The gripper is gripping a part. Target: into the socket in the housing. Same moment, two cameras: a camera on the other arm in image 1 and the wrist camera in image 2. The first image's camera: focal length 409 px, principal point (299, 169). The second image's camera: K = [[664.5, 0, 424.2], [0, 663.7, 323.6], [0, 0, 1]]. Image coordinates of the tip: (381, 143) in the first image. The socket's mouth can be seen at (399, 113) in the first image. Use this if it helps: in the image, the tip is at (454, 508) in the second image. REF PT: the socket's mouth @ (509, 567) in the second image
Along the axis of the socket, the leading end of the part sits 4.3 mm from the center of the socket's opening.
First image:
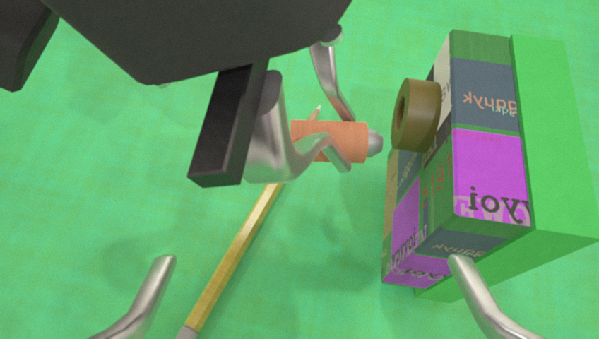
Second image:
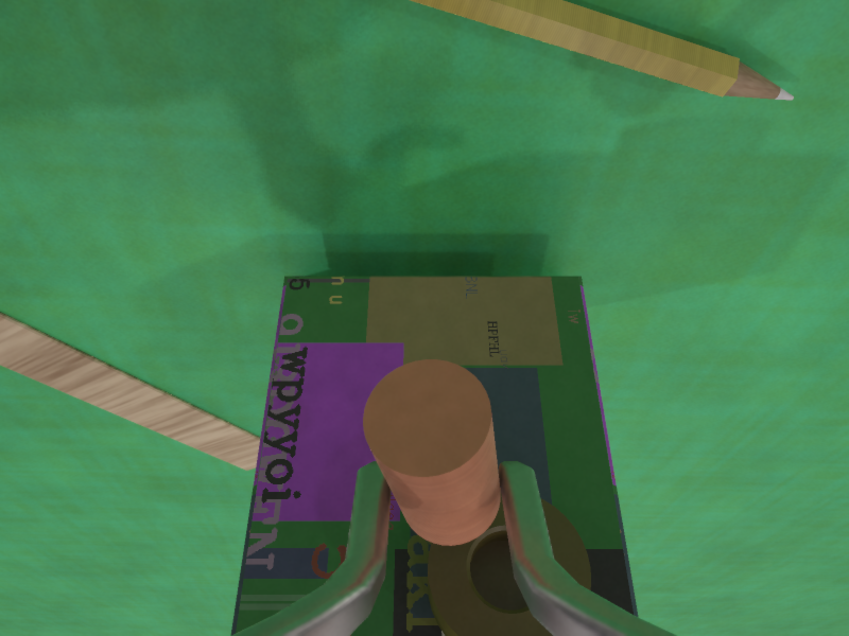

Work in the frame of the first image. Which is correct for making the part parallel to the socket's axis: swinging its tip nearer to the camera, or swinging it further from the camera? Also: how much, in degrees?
nearer, 4°

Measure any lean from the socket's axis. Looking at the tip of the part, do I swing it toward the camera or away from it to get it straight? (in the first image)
Toward

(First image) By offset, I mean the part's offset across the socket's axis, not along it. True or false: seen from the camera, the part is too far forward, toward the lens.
False

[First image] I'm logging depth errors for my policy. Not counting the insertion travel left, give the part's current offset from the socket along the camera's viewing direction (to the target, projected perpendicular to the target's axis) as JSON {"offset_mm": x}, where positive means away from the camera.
{"offset_mm": 2}

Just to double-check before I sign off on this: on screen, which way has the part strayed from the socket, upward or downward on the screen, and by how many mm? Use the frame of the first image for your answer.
Downward, 11 mm
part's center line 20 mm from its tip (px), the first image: (325, 141)
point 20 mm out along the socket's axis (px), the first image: (342, 105)
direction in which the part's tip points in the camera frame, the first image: [1.00, 0.03, 0.04]
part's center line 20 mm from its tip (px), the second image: (439, 457)
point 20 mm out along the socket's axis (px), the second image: (525, 527)
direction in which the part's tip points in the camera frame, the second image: [0.13, 0.55, 0.82]
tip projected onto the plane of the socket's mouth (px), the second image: (453, 517)
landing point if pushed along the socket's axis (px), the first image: (393, 145)

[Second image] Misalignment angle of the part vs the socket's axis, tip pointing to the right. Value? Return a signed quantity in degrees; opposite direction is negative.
7

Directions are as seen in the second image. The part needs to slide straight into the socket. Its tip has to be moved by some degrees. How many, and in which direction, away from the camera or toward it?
2 degrees, toward the camera.
